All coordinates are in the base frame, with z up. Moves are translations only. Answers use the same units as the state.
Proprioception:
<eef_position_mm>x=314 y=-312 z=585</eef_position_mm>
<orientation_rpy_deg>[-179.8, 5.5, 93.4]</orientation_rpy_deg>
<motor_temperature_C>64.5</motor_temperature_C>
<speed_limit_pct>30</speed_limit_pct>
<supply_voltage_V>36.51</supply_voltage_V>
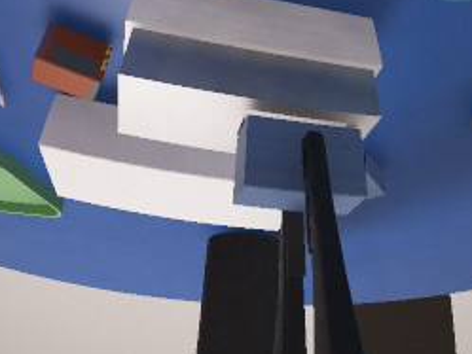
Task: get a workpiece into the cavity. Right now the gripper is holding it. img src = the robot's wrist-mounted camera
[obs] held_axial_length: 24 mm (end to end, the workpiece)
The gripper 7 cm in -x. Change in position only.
x=-70 y=0 z=0
